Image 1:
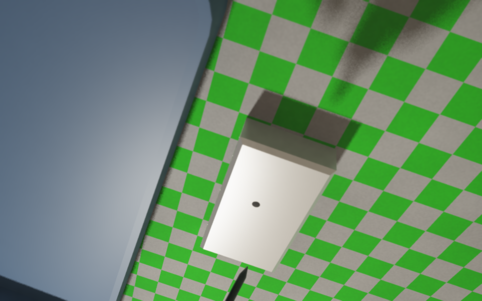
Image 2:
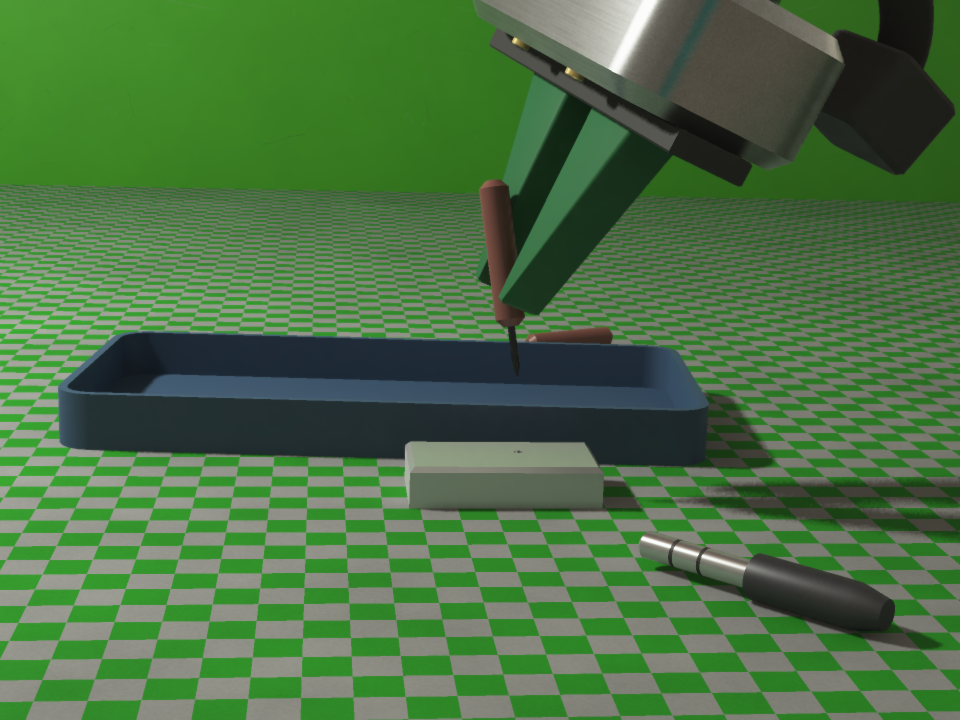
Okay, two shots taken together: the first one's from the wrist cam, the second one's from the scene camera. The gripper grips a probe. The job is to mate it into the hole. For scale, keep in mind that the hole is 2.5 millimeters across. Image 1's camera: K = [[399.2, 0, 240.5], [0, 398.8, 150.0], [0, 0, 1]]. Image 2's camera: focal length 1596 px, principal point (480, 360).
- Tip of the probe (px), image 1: (247, 266)
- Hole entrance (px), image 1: (255, 204)
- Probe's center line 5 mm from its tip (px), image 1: (238, 282)
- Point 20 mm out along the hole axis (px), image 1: (243, 260)
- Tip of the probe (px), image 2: (517, 376)
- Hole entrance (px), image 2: (518, 451)
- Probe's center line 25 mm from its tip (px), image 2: (505, 281)
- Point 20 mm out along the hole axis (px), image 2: (520, 377)
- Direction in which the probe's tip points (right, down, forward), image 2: [0.12, 0.99, -0.01]
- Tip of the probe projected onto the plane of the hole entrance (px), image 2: (514, 453)
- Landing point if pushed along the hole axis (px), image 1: (259, 208)
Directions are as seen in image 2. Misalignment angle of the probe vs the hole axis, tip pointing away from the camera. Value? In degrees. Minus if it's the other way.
-12
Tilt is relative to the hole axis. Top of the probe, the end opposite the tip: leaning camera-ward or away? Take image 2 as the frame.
Away
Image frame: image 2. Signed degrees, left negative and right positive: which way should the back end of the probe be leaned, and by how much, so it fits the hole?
+9°
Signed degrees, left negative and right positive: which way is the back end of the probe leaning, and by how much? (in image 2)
-9°
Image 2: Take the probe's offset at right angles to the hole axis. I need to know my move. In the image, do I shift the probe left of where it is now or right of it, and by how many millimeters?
Right of it, 1 mm
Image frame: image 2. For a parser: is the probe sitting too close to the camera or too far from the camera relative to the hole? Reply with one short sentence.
It is too close to the camera.
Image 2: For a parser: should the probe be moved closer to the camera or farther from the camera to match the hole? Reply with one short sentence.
It should be moved farther from the camera.
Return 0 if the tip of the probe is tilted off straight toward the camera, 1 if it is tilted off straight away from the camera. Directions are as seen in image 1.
0
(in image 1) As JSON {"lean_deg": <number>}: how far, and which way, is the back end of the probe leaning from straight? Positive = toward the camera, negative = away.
{"lean_deg": -6}
